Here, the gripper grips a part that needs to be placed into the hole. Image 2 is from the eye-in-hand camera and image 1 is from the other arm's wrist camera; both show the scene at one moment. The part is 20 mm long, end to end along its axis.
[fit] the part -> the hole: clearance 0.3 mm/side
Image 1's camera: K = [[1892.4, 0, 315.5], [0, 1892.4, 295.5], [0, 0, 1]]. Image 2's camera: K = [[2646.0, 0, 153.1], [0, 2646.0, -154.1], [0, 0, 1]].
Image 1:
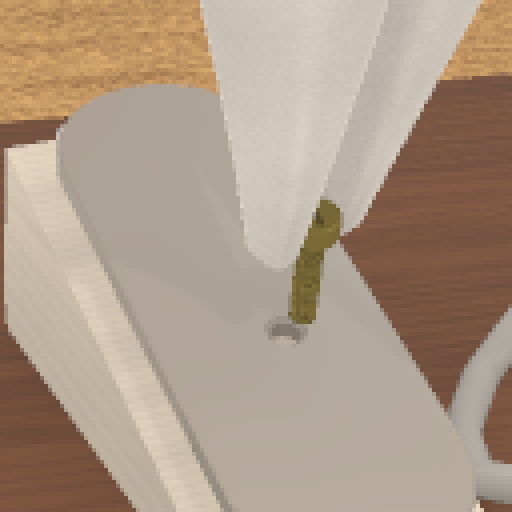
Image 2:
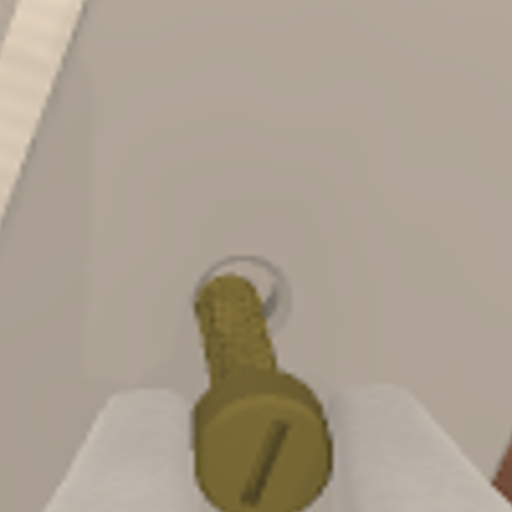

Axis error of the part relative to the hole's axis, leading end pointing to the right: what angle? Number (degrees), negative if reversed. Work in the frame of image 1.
+1
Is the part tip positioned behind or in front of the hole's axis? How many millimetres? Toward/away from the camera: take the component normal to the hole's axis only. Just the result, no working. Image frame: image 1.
in front, 0.1 mm
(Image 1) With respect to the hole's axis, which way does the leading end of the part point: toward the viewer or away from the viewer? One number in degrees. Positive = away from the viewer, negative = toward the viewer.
+2
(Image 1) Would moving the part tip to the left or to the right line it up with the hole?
left
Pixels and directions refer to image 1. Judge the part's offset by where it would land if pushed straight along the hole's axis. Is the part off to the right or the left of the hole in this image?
The right
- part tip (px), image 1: (302, 315)
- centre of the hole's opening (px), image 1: (286, 330)
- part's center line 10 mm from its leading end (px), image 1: (308, 265)
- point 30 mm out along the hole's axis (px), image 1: (310, 170)
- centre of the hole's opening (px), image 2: (242, 301)
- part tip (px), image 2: (227, 303)
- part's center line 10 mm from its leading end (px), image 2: (245, 378)
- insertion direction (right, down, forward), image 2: [-0.03, -0.27, 0.96]
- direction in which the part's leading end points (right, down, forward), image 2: [-0.07, -0.26, 0.96]
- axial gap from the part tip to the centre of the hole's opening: 3.6 mm
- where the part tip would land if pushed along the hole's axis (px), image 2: (224, 278)
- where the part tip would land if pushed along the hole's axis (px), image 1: (299, 333)
